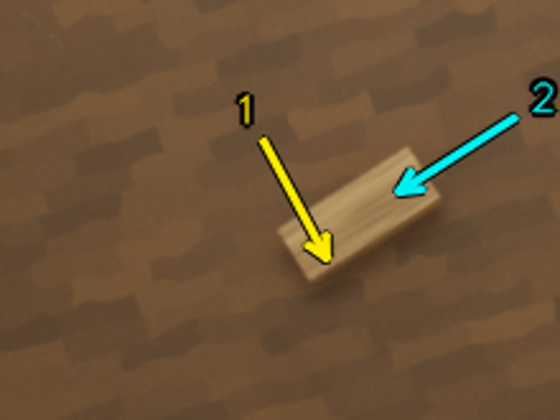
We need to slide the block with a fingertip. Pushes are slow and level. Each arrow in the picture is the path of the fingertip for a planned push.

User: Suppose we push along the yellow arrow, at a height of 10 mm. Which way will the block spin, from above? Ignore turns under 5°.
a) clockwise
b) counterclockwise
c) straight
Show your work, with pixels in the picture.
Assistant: The push goes from (263, 140) to (326, 258).
In the picture, it goes mostly down.
The center of mass is at (361, 215).
The push's line passes left of the center of mass.
Pushing down, left of the center of mass, turns it counterclockwise.
Answer: b
